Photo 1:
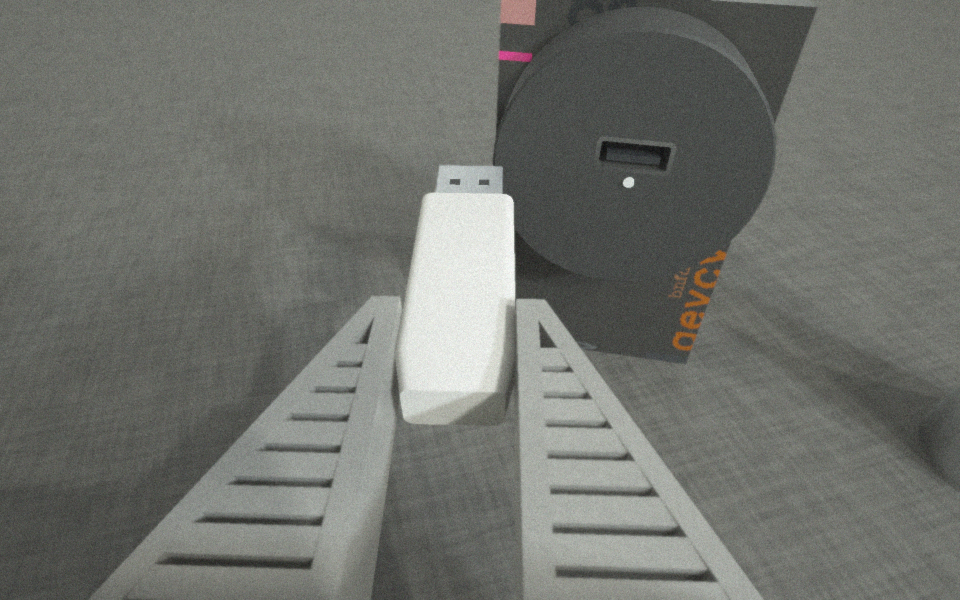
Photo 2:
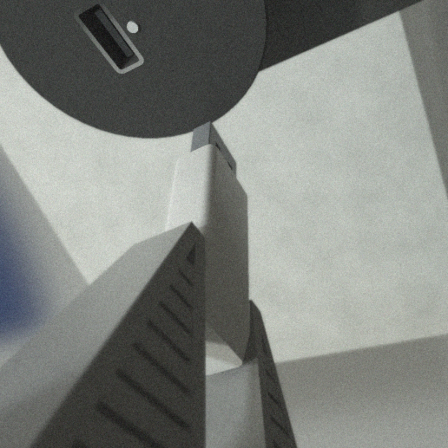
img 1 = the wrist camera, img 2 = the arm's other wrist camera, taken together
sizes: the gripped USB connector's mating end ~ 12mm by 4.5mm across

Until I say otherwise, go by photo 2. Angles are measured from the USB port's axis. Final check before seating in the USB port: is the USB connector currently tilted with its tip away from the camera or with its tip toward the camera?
It is tilted with its tip 10° away from the camera.
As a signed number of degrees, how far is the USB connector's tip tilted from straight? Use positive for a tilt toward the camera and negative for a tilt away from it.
-10°
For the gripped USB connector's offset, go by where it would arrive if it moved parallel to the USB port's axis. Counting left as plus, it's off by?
-23.7 mm
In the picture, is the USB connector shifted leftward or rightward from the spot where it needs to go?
It's shifted rightward.
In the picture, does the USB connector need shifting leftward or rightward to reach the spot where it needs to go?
It needs shifting leftward.
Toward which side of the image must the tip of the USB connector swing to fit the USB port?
Left
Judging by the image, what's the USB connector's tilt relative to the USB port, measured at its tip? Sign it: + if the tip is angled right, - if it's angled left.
2°
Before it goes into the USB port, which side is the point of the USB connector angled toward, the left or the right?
It's angled toward the right.
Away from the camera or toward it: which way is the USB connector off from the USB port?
away
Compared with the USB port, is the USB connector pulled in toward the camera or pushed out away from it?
Pushed out
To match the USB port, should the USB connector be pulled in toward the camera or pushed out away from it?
Pulled in
